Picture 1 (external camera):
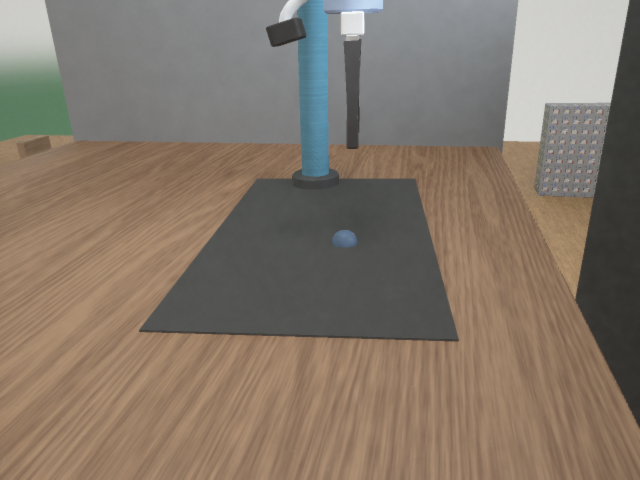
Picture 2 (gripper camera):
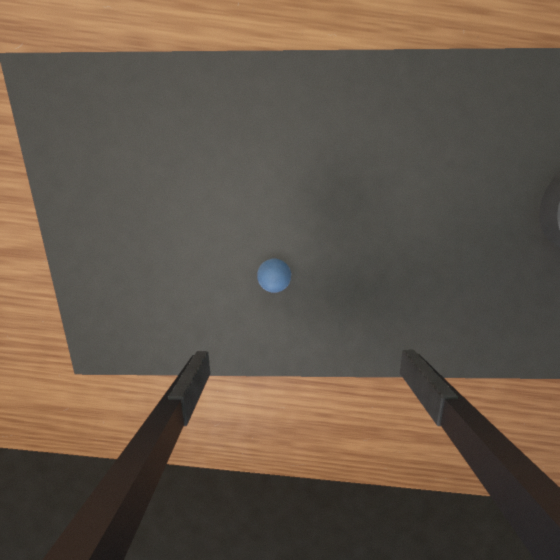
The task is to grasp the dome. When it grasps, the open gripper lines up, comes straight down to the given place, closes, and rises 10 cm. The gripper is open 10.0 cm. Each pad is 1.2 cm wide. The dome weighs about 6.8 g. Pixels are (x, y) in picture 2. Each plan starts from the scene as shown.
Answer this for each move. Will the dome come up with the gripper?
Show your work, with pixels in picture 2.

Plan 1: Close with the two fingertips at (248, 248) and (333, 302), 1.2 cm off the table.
Way in: clear.
The fingers overlap it by 0.5 cm from their tips.
They meet a corner or a slope.
That's too steep for friction to hold.
Answer: No

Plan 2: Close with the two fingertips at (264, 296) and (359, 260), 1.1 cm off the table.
Way in: clear.
The fingers overlap it by 0.4 cm from their tips.
They only catch its edge, so the first finger pushes it aside.
Answer: No
